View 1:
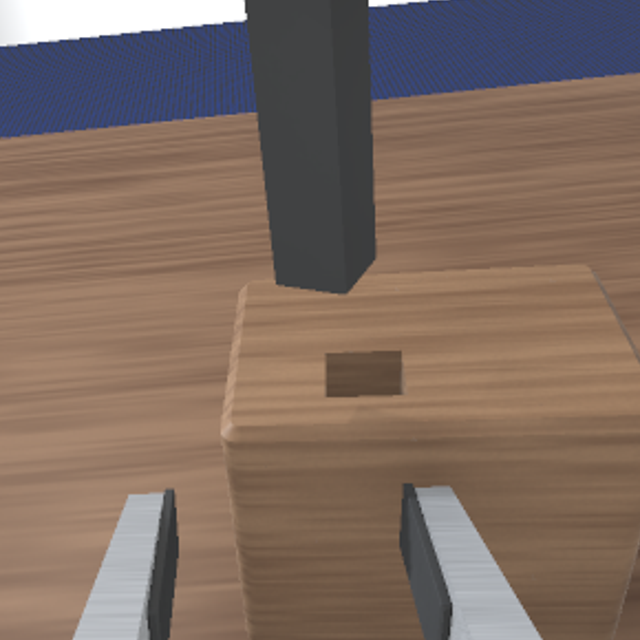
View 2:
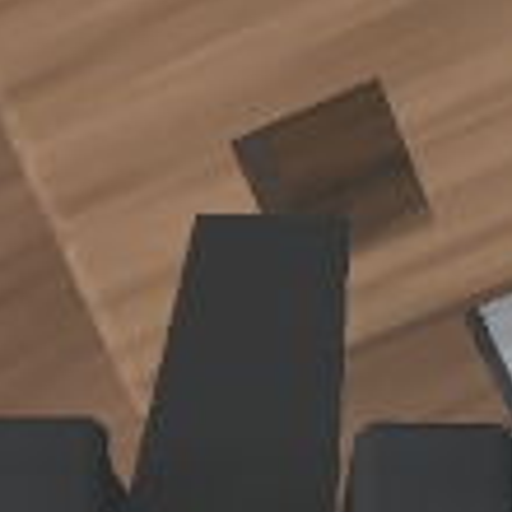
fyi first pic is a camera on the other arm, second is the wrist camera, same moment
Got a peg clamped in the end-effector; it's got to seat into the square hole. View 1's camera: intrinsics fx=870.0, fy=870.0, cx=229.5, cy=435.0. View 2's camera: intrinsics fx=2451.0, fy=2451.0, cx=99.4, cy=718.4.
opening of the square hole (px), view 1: (364, 373)
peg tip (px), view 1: (326, 272)
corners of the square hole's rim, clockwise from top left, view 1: (324, 353), (401, 350), (408, 395), (325, 397)
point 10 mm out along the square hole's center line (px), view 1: (364, 315)
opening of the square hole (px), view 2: (333, 182)
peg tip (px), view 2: (270, 288)
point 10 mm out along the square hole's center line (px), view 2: (335, 218)
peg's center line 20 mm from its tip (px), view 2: (257, 389)
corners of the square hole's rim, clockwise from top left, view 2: (229, 141), (378, 76), (436, 222), (290, 283)
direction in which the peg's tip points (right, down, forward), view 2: [0.10, -0.46, 0.88]
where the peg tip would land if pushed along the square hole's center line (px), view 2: (272, 219)
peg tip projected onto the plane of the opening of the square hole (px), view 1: (329, 377)

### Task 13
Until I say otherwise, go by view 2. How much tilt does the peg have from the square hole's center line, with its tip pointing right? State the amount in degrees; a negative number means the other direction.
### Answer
+2

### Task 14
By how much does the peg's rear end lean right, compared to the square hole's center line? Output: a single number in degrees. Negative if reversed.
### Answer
-2

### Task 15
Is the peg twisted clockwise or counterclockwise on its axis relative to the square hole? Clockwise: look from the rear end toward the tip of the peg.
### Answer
clockwise

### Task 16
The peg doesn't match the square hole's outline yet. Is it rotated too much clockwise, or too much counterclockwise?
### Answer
It's rotated too much clockwise.

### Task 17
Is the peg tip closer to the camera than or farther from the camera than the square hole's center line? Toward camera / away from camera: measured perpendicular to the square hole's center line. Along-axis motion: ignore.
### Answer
farther

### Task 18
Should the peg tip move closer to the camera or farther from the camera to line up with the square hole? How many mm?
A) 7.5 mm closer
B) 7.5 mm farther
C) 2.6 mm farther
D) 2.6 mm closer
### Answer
D

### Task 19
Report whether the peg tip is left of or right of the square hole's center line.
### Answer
left

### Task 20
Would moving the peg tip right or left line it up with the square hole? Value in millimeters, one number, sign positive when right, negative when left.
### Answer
+4.6
